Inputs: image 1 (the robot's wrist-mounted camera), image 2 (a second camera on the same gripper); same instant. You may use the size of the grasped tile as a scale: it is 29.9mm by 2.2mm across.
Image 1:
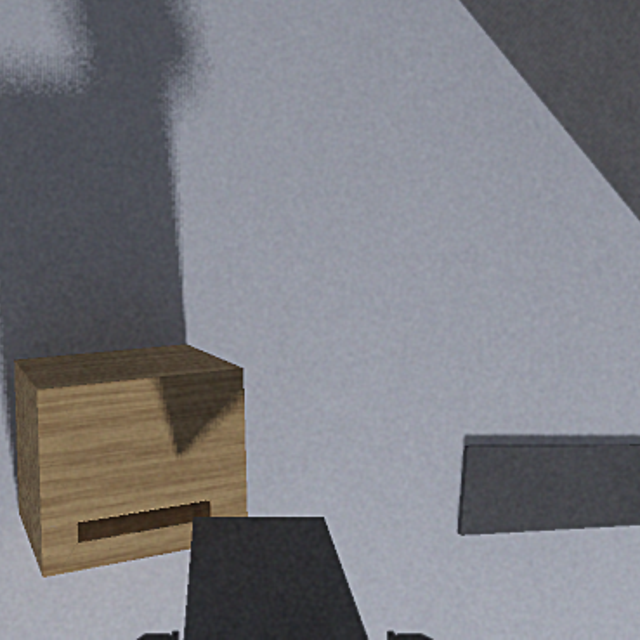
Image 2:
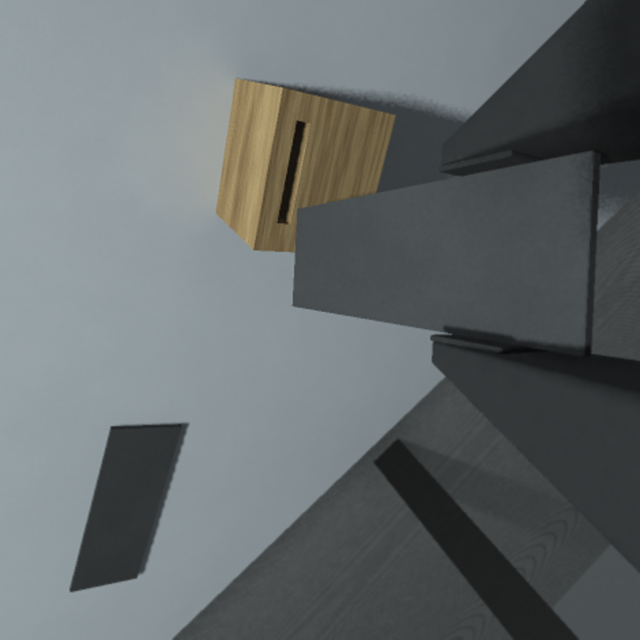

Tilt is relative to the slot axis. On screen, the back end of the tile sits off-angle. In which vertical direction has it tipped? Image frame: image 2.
Up
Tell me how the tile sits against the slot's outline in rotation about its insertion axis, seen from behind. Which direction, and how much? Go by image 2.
Clockwise, 2 degrees
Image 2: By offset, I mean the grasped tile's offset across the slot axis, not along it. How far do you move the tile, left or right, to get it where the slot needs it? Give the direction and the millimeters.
5.1 mm right
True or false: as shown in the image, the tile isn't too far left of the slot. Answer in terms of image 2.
False
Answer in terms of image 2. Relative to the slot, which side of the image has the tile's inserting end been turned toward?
Left
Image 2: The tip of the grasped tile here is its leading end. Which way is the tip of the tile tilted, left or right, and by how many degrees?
Left, 5 degrees
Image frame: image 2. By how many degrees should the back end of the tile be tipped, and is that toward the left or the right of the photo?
5°, toward the left.
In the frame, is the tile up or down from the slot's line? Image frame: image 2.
It's down from the line in the frame.
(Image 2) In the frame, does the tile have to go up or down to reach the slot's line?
It has to go up in the frame.
